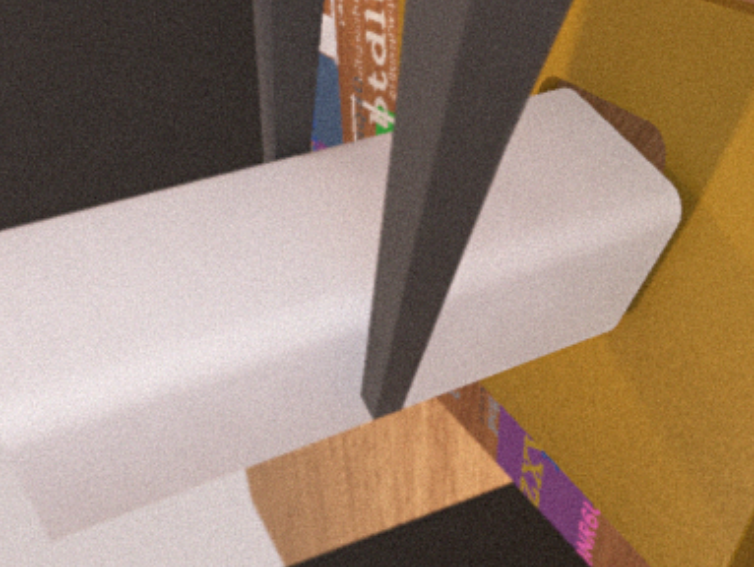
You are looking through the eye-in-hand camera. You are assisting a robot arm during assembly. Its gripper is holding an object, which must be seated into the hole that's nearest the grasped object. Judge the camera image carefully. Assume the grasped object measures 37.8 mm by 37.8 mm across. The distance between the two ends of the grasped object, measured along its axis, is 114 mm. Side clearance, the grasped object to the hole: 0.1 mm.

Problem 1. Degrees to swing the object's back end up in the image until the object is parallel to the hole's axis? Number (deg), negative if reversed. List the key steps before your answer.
Leading end at (583, 214)
50 mm back along its center line: (362, 284)
If it were straight, that would be at (355, 279)
The difference has a component of 6.4 px down in the image
At about 5.54 px/mm, that's 6.4 / 5.54 = 1.2 mm
Its back end leans asin(1.2 / 50) = 1° that way, so its leading end points up in the image
So: +1
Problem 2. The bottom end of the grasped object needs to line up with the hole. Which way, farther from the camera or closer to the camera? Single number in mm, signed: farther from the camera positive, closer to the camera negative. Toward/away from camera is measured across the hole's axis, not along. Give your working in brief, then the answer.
Leading end at (583, 214), hole at (584, 190)
Gap along the axis ≈ 4.0 mm
Pushed straight in, it lands at (600, 209)
Its miss has a component of 11.7 px closer to the camera
Scale that way ≈ 3.2 px/mm
Offset = 11.7 / 3.2 = 3.7 mm
So: +3.7
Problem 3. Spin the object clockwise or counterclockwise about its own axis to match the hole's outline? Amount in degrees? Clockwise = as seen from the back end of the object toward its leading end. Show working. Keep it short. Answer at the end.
Across its leading end, its midline runs from (529, 156) to (644, 279)
Matched to the hole, that would run from (524, 178) to (654, 256)
So it's rolled about 16° clockwise
So: Counterclockwise, 16°
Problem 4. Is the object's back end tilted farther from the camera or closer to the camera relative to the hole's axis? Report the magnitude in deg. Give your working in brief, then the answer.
If it were straight, the object would be seen about 54° from end-on
It's seen about 51° from end-on
Its back end leans 54 - 51 = 3° closer to the camera, so its leading end points farther from the camera
So: Closer, 3°
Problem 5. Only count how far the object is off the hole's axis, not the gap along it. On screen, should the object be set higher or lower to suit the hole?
higher
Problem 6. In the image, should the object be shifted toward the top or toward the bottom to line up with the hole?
Toward the top
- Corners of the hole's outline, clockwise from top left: (540, 68), (672, 132), (628, 314), (520, 232)
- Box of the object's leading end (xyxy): [504, 75, 691, 342]
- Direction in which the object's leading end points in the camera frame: [0.90, -0.32, 0.30]
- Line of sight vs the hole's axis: 54°
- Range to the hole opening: 17.4 cm
